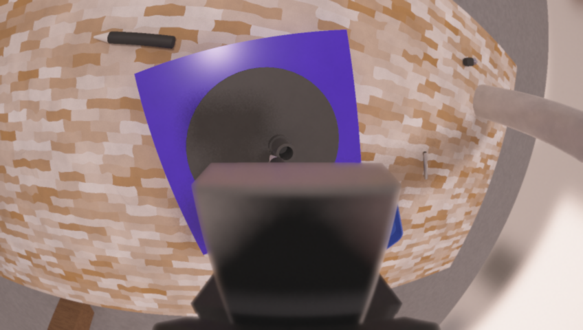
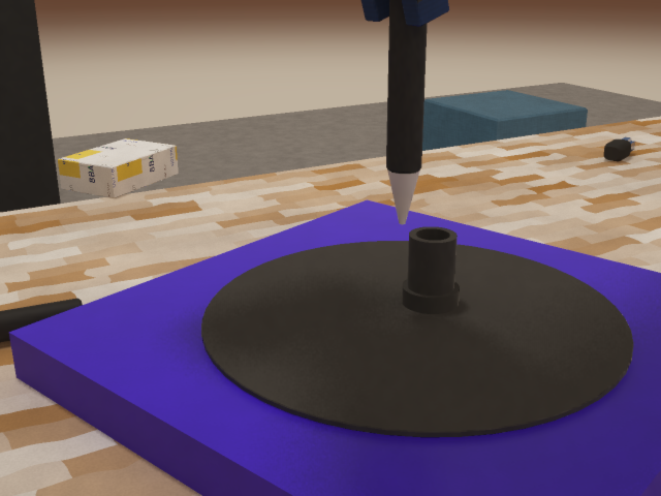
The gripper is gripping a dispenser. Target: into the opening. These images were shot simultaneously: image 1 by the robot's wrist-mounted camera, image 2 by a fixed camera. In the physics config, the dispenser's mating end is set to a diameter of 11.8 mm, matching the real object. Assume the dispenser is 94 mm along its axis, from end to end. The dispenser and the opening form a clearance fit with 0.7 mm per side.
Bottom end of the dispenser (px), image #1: [271, 156]
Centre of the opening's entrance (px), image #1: [286, 153]
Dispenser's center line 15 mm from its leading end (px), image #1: [274, 162]
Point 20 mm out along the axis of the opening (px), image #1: [292, 160]
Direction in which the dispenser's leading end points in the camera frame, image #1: [-0.30, -0.36, 0.88]
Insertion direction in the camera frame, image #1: [-0.30, -0.36, 0.88]
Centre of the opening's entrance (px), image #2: [433, 234]
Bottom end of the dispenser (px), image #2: [402, 223]
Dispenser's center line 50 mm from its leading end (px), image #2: [406, 88]
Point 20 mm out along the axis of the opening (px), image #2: [435, 184]
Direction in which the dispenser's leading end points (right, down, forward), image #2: [0.00, 0.93, 0.36]
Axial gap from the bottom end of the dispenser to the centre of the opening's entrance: 7.6 mm
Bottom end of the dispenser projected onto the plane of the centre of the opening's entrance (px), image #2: [401, 242]
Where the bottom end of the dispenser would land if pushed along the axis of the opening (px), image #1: [269, 153]
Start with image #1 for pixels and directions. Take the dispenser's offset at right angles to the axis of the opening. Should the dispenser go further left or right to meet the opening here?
right
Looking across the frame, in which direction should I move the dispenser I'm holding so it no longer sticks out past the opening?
To the right.
